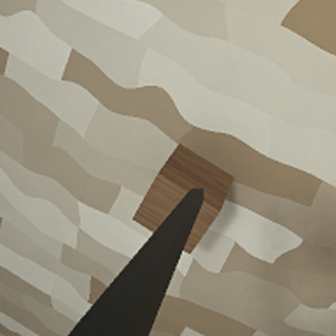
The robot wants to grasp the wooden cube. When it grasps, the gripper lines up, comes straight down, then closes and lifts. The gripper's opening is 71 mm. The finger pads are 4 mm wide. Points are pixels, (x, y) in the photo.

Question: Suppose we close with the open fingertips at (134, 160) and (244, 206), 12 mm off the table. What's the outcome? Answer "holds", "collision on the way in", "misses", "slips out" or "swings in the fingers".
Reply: holds
